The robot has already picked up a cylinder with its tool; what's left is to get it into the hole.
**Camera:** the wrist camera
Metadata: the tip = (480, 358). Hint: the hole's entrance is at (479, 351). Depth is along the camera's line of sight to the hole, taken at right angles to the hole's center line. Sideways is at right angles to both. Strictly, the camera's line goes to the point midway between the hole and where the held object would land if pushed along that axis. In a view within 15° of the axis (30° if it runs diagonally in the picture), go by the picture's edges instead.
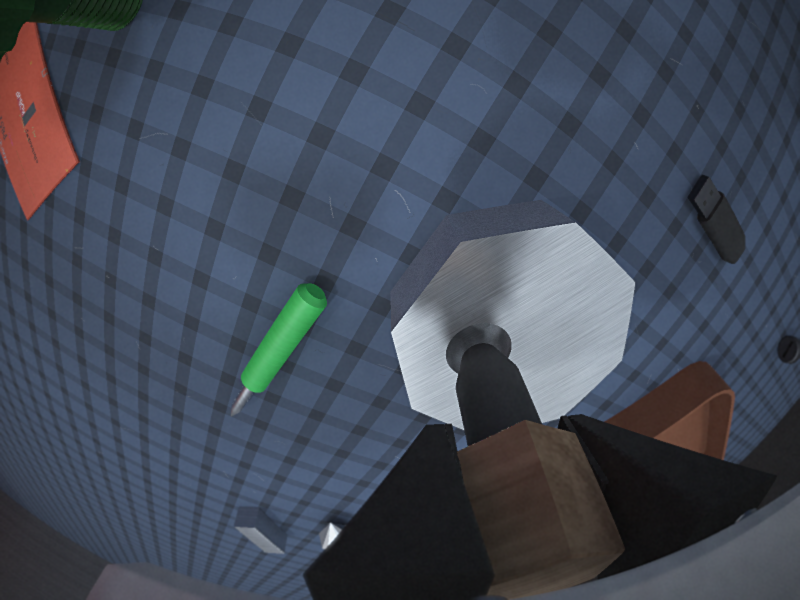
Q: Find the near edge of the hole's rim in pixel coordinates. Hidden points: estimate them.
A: (470, 325)
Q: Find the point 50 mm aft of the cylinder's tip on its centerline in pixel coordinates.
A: (528, 517)
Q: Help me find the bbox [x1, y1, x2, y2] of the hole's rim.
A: [446, 323, 511, 377]
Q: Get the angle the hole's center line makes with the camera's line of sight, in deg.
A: 40°
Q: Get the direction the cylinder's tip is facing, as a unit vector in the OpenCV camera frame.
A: [-0.03, -0.49, 0.87]
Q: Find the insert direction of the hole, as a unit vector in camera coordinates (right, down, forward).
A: [-0.03, -0.49, 0.87]
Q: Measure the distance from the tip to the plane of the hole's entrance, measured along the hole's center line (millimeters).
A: 2 mm
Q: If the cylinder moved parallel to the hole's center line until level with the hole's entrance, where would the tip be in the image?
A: (478, 354)
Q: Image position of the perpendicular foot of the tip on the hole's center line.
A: (480, 356)
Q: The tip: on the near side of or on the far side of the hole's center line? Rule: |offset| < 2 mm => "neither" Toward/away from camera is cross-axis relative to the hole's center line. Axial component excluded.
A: neither
